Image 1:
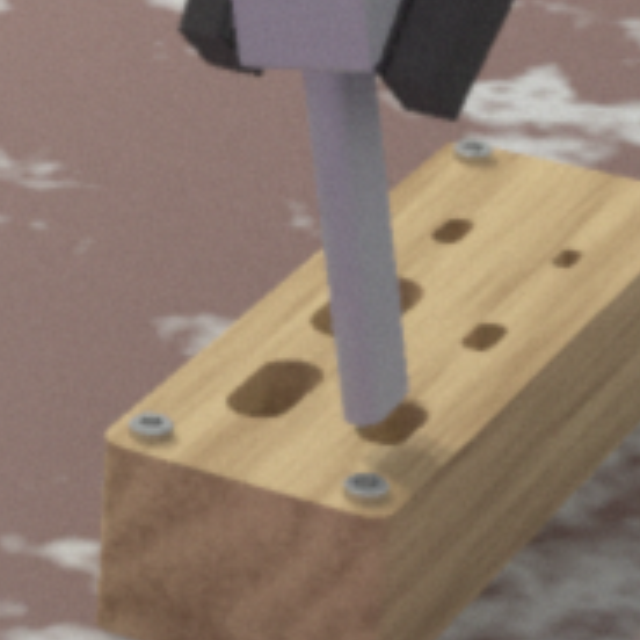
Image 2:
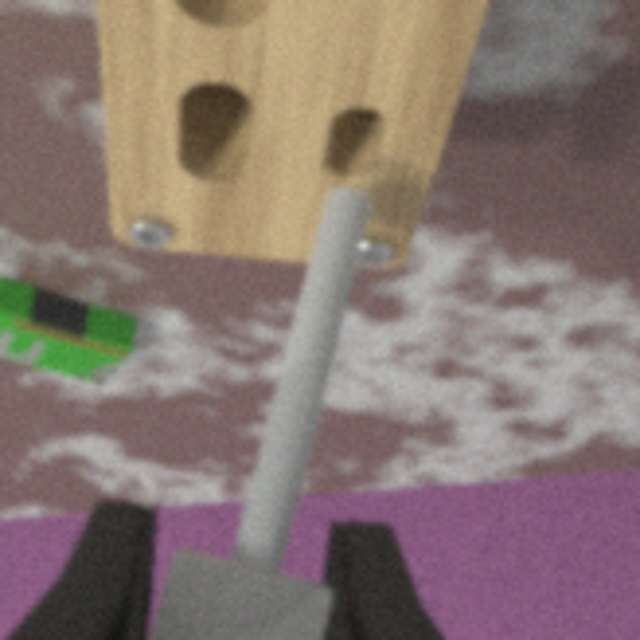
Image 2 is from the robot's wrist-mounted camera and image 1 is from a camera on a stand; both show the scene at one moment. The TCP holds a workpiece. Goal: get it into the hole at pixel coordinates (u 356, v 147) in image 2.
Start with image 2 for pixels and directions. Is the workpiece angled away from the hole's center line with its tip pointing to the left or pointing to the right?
right

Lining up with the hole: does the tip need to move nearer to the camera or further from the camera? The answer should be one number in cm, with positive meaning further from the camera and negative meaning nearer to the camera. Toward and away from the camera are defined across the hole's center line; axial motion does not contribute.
-0.68

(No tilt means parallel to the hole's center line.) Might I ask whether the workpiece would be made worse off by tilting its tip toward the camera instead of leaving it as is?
Yes

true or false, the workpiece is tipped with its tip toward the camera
true

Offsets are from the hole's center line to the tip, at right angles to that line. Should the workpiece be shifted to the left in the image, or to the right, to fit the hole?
It should be shifted to the right.

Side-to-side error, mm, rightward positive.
-0.9 mm

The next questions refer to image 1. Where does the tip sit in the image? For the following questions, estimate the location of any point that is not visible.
(376, 403)

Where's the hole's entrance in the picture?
(395, 420)

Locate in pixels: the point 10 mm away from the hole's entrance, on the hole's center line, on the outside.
(401, 356)

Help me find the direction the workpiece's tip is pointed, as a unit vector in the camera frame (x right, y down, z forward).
[0.19, 0.86, 0.48]

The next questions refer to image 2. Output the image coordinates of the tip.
(345, 216)

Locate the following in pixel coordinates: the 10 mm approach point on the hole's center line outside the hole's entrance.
(353, 212)

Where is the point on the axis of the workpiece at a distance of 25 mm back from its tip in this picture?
(302, 385)

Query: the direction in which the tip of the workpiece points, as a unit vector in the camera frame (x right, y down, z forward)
[0.25, -0.92, 0.32]

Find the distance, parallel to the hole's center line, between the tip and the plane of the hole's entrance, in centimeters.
0.57 cm

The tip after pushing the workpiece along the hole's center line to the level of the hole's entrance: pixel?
(347, 180)

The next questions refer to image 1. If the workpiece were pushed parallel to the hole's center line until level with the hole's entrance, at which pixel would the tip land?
(373, 440)
